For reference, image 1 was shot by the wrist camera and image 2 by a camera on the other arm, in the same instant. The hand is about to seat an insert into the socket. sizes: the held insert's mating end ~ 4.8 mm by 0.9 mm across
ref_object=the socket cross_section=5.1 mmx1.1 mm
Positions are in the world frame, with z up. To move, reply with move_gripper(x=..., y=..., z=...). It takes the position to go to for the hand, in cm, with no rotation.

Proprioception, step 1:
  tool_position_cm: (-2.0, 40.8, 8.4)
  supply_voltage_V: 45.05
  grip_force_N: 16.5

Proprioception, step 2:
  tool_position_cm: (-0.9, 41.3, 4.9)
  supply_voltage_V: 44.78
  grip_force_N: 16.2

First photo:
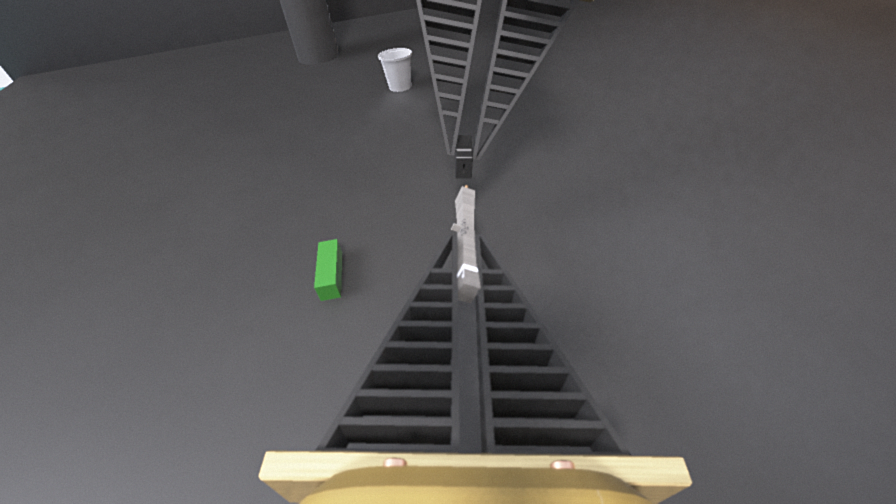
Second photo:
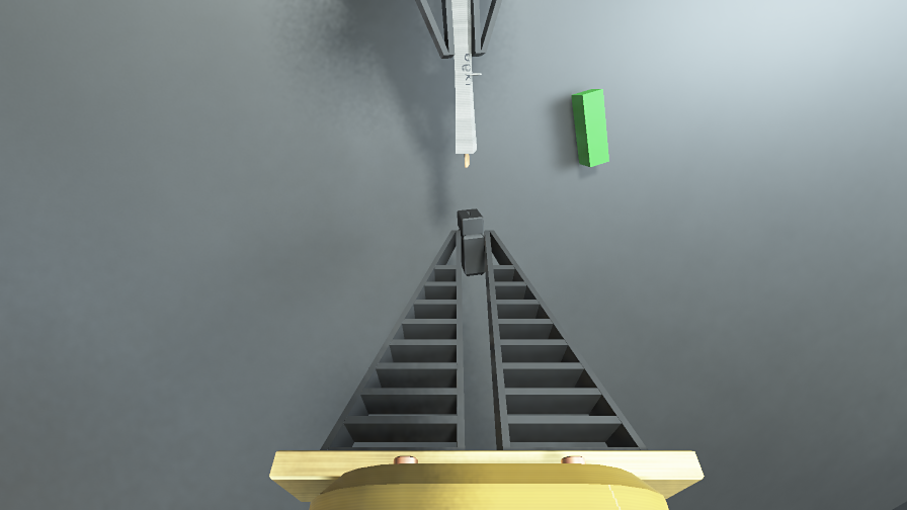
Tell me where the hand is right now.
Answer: (-0.9, 41.3, 4.9)
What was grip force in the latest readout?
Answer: 16.2 N
